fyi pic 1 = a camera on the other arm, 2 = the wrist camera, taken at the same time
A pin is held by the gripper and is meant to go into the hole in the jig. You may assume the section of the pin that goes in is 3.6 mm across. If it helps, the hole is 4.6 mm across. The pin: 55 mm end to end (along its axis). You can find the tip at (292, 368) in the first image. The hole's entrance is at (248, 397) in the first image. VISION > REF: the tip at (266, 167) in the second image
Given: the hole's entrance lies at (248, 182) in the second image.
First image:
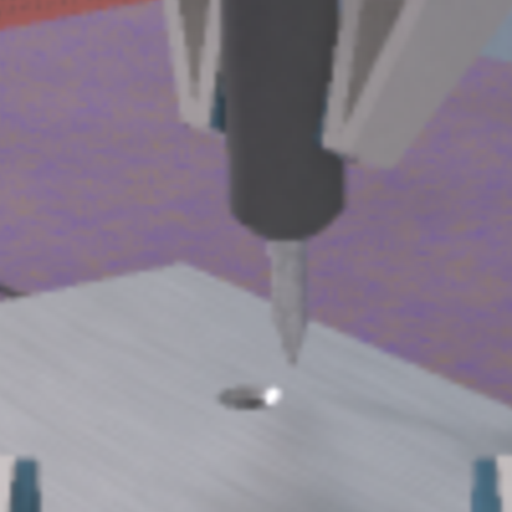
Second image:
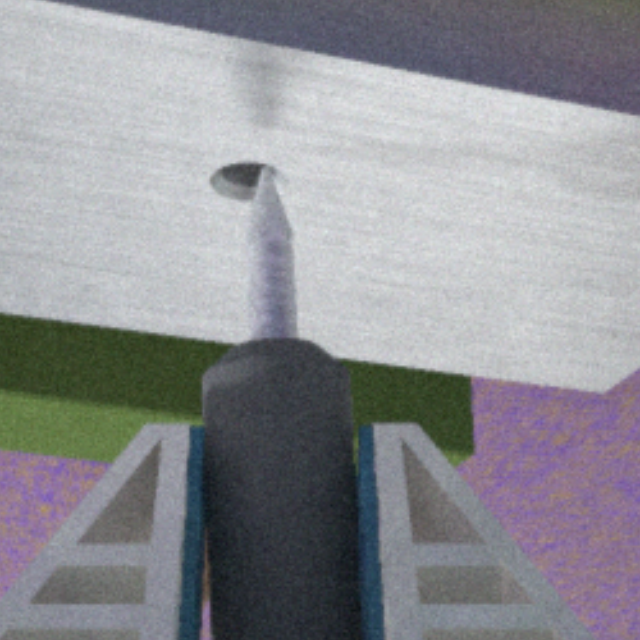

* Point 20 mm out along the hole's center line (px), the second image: (247, 412)

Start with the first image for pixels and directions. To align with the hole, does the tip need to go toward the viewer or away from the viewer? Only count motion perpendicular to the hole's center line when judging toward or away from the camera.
Toward

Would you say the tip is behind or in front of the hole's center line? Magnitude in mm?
Behind, 3.4 mm

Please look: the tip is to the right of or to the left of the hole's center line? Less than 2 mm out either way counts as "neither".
Right

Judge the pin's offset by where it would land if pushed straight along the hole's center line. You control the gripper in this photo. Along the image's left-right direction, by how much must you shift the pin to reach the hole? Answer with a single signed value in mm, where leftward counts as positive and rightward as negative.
+4.4 mm
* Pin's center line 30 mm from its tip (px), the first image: (282, 76)
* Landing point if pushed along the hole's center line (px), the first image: (292, 385)

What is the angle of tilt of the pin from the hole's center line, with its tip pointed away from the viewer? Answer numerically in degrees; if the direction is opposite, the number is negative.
6
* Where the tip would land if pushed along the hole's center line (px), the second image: (266, 147)
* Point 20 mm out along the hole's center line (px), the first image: (244, 199)
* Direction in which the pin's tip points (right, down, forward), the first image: [0.04, 0.88, 0.48]
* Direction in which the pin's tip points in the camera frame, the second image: [-0.05, -0.97, 0.24]
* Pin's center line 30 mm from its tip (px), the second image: (283, 548)
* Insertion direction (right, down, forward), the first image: [0.02, 0.92, 0.39]
